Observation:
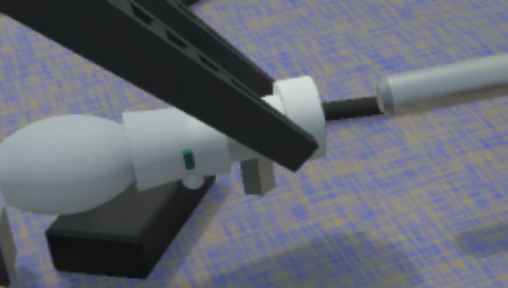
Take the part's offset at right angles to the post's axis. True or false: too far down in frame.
True
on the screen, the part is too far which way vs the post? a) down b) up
a
